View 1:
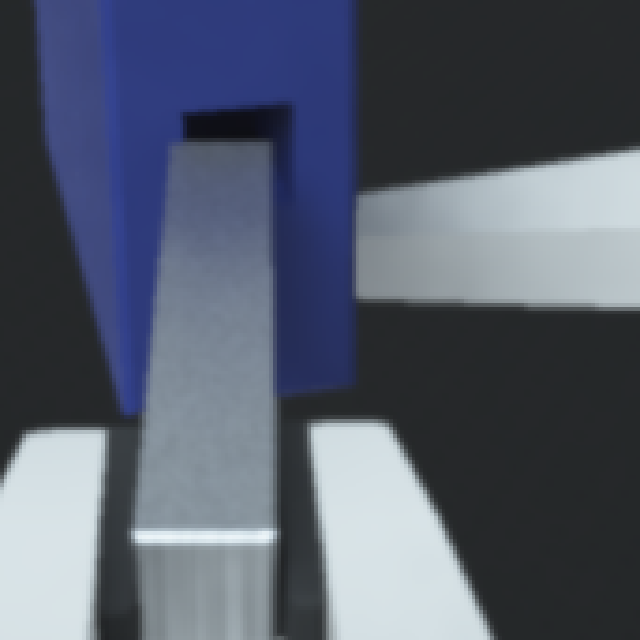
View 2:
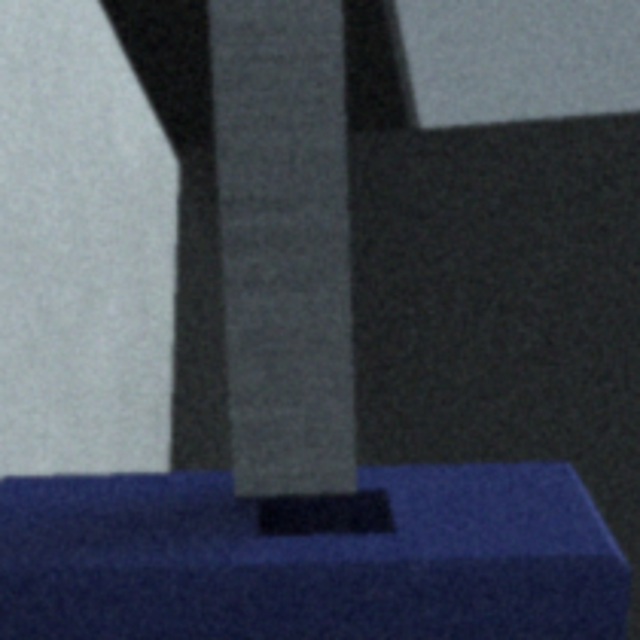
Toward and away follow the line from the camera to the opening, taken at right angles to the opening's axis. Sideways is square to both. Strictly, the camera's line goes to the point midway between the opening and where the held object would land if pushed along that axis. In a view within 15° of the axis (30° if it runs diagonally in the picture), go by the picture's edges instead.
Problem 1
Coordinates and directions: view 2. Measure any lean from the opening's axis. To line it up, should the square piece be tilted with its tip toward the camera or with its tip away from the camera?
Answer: Tilt it 12° with its tip away from the camera.
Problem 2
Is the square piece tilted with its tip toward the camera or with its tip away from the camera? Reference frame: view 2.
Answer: It's tilted 12° with its tip toward the camera.
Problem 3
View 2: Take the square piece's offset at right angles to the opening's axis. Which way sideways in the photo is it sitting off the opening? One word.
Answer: left
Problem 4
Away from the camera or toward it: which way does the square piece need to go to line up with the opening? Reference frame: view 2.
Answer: toward
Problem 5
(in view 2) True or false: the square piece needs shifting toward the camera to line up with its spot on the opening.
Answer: True
